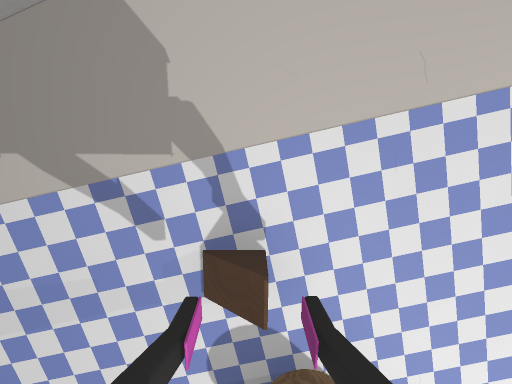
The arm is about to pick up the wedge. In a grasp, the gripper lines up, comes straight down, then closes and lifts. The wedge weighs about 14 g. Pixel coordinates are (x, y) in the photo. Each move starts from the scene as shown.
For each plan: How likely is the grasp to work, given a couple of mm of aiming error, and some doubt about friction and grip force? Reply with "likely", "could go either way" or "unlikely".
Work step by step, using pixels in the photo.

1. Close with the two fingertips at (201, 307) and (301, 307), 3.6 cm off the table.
Way in: clear.
Between the pads: nothing. They close 0.4 cm short of it.
Answer: unlikely

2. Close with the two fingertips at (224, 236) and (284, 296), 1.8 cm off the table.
Way in: clear.
The fingers overlap it by 1.4 cm from their tips.
They meet a corner or a slope.
That's too steep for friction to hold.
Answer: unlikely
